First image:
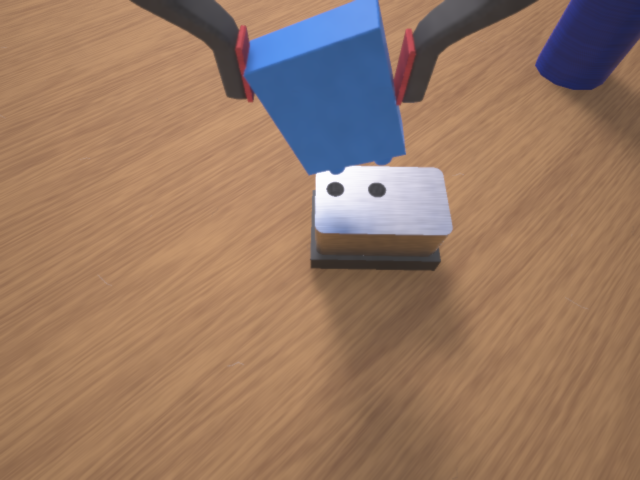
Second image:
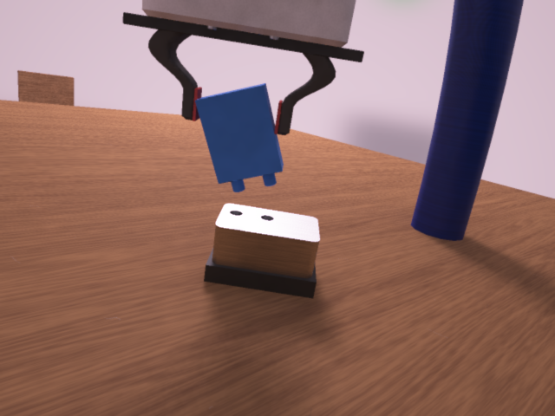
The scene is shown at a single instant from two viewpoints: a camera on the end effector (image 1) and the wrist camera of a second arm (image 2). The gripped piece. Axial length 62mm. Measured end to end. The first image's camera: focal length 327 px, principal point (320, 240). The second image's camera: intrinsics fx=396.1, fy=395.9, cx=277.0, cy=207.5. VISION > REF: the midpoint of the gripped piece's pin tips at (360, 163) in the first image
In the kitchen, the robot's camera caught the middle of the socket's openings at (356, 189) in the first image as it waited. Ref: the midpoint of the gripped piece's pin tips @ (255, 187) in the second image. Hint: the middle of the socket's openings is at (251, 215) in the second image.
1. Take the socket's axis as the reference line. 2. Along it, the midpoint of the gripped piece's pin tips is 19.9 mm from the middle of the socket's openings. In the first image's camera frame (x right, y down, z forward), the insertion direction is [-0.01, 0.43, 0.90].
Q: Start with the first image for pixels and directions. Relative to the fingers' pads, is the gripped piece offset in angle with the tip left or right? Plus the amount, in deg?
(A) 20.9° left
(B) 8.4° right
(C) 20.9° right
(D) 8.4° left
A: C
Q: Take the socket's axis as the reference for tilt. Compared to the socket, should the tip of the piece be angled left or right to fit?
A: Left.
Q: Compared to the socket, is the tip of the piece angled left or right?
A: Right.
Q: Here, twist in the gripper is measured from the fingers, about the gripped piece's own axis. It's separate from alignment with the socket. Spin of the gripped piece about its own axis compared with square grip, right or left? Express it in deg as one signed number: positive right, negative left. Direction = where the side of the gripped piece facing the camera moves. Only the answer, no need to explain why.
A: 0.0
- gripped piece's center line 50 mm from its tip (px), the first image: (322, 70)
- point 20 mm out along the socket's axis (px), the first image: (360, 164)
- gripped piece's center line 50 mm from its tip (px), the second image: (236, 111)
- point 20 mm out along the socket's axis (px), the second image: (255, 187)
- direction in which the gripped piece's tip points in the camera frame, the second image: [0.21, 0.91, 0.35]
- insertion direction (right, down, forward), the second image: [-0.15, 0.92, 0.37]
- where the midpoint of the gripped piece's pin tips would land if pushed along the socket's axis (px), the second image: (251, 215)
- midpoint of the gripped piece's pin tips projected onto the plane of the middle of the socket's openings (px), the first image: (355, 189)
